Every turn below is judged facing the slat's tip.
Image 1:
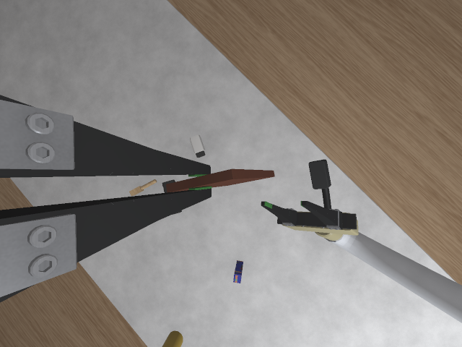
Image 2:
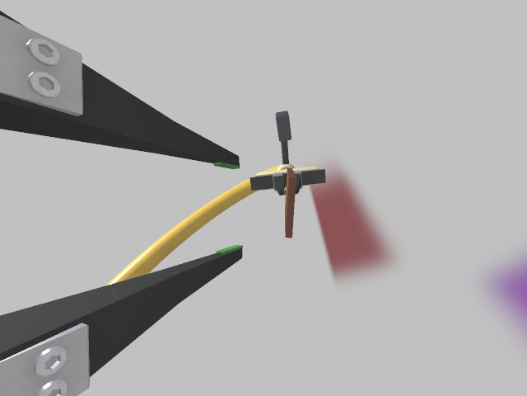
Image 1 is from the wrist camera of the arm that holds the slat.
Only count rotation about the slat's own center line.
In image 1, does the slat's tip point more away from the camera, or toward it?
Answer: away
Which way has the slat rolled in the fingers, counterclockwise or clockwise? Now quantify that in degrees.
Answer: clockwise, 9 degrees
